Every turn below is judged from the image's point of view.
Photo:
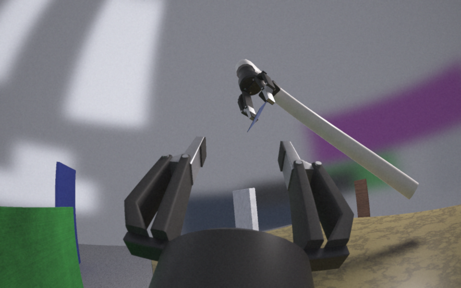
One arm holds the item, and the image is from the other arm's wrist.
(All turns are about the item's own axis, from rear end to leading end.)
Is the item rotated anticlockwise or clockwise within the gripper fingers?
anticlockwise

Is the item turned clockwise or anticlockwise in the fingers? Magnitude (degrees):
anticlockwise, 14 deg

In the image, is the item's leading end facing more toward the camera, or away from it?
toward
